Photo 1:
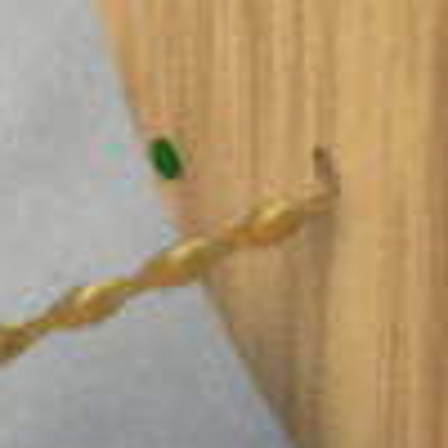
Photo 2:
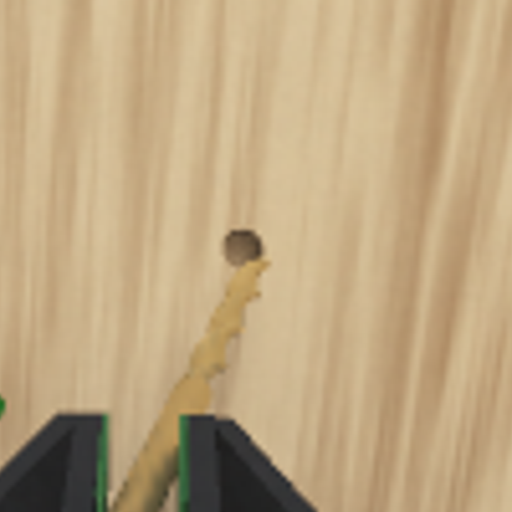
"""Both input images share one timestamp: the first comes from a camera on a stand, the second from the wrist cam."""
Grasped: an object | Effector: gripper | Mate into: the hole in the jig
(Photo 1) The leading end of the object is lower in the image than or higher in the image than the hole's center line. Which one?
Lower
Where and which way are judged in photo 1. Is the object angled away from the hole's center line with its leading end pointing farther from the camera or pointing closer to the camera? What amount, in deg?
2.5° closer
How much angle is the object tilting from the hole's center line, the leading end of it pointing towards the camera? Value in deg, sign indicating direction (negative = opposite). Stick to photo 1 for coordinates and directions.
2.5
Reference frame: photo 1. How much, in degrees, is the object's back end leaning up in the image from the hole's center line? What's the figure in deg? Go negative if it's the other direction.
1.8
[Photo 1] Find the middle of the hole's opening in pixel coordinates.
(326, 172)
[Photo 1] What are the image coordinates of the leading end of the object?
(323, 202)
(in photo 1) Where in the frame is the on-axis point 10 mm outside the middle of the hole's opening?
(242, 212)
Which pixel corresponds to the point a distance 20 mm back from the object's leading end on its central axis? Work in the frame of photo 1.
(148, 278)
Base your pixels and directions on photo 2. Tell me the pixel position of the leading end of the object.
(255, 267)
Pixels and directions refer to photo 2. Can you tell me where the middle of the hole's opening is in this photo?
(242, 249)
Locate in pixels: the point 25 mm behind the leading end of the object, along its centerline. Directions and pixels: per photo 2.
(215, 348)
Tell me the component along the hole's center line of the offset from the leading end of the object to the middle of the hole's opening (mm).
1.7
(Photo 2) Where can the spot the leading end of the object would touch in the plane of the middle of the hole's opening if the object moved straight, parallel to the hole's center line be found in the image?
(257, 262)
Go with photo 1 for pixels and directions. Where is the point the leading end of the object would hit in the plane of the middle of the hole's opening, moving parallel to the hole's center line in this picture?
(337, 195)
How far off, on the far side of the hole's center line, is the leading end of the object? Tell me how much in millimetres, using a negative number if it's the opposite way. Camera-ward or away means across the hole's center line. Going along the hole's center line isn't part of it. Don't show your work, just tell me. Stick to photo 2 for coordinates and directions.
1.0
